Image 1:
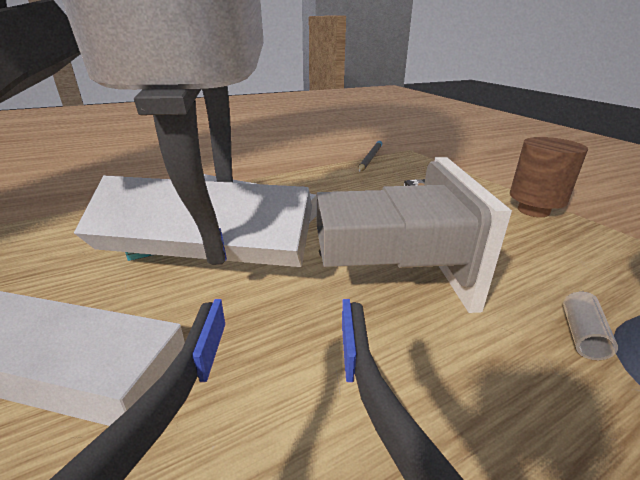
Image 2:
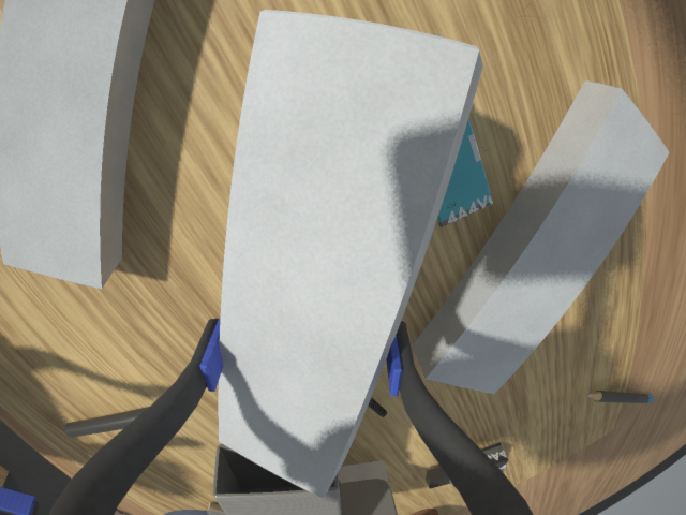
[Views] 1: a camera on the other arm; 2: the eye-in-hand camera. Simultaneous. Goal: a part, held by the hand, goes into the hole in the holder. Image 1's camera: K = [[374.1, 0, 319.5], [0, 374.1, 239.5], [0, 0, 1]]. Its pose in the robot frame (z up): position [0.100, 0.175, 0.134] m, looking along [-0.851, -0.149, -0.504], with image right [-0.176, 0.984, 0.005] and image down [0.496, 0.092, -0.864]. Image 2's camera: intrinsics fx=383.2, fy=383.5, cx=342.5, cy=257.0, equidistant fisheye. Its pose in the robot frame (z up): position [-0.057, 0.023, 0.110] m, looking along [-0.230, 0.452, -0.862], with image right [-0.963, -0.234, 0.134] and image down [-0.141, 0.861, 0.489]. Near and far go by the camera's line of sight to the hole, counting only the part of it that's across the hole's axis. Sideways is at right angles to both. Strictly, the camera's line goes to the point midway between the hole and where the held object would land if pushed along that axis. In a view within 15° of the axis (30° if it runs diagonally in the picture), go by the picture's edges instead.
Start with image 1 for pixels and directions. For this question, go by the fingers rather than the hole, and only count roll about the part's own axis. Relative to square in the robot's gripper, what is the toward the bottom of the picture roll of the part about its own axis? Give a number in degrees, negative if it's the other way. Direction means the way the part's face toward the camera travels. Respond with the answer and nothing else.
23
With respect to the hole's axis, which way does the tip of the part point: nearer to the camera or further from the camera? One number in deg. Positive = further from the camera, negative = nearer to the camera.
-13
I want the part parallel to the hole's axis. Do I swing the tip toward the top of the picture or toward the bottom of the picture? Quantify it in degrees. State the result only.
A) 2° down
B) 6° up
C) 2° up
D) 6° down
B
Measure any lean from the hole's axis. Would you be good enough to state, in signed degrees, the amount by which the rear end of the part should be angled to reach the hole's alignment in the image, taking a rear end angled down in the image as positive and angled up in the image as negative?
+6°
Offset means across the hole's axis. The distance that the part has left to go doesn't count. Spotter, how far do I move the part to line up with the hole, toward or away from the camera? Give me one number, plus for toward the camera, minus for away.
+4.4 mm
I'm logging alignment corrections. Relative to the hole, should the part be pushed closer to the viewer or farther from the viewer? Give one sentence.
It should be pushed closer to the viewer.
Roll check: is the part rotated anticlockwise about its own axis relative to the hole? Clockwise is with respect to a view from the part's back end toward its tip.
no
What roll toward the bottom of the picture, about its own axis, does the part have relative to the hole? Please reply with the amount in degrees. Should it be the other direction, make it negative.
31
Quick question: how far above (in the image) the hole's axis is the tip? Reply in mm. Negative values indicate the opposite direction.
0.6
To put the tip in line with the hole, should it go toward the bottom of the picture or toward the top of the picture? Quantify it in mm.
0.6 mm down
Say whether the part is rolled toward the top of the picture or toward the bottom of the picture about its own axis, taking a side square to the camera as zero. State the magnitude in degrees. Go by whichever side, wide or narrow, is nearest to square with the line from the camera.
31° up
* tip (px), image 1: (305, 226)
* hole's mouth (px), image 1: (319, 227)
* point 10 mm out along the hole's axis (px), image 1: (300, 228)
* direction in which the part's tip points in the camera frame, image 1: [0.99, 0.07, -0.14]
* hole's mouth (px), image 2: (273, 467)
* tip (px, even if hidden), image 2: (282, 452)
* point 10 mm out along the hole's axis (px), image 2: (268, 452)
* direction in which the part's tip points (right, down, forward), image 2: [-0.22, 0.87, 0.45]
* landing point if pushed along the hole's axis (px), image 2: (285, 462)
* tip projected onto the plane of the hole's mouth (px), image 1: (319, 226)
